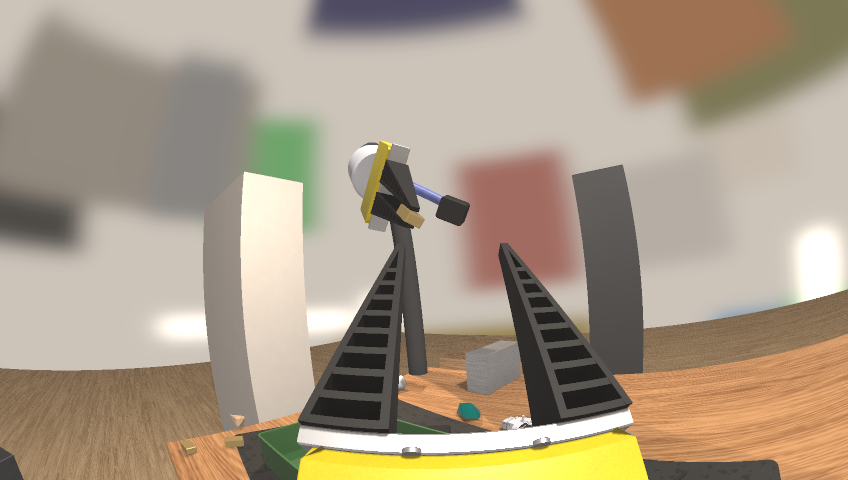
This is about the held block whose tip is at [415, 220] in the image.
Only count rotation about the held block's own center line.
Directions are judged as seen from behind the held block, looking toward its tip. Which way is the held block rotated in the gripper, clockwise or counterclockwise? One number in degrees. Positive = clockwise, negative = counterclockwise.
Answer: -14.0

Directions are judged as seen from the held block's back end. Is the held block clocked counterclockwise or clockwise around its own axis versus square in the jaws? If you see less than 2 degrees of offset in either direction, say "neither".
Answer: counterclockwise
